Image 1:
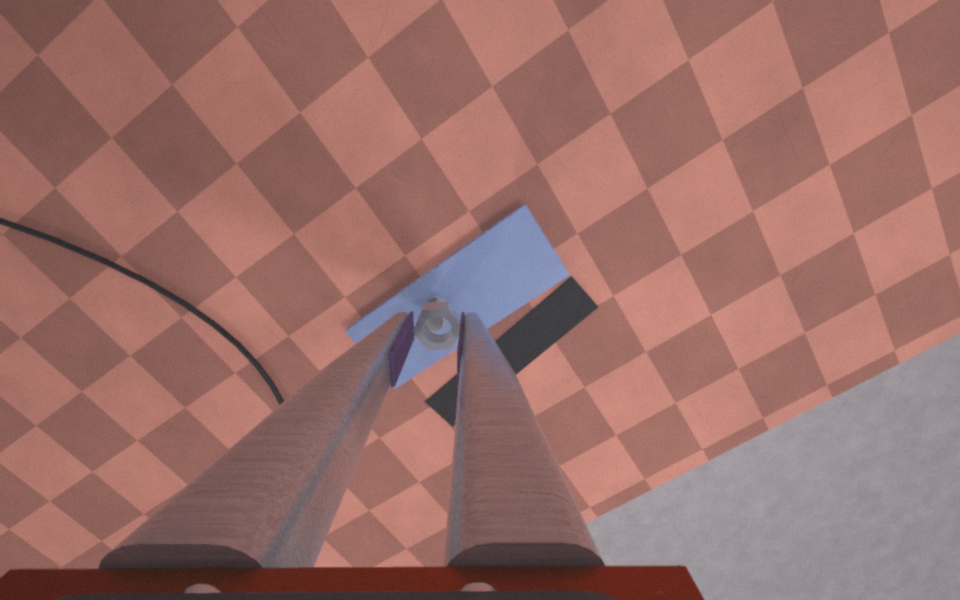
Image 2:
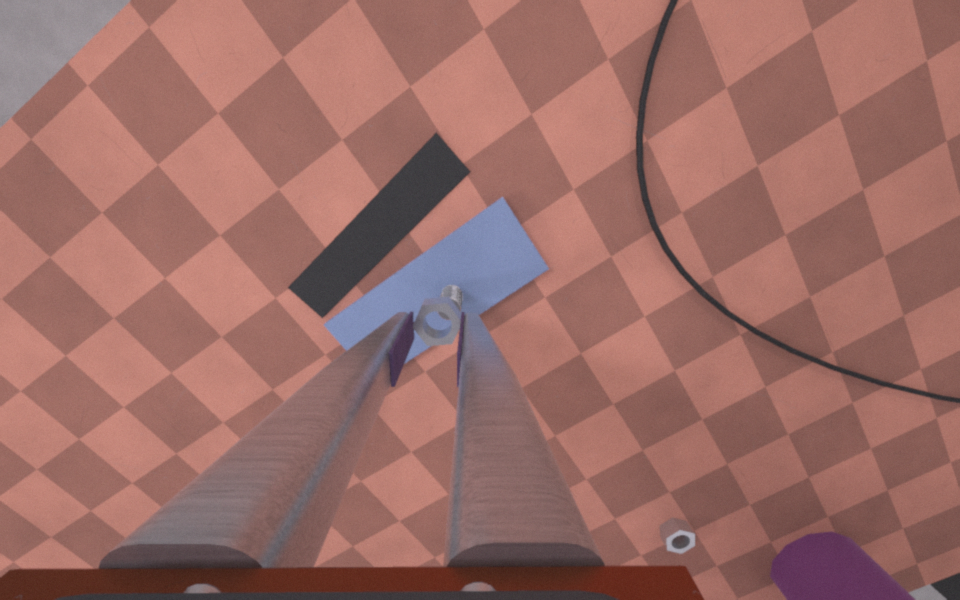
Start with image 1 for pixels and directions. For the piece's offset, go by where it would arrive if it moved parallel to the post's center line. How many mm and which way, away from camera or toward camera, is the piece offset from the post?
3 mm toward the camera.
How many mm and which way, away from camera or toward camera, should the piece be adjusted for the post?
3 mm away from the camera.
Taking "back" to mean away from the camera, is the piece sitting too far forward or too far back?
too far forward
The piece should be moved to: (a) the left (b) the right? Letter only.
a
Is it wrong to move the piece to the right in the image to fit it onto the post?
Yes
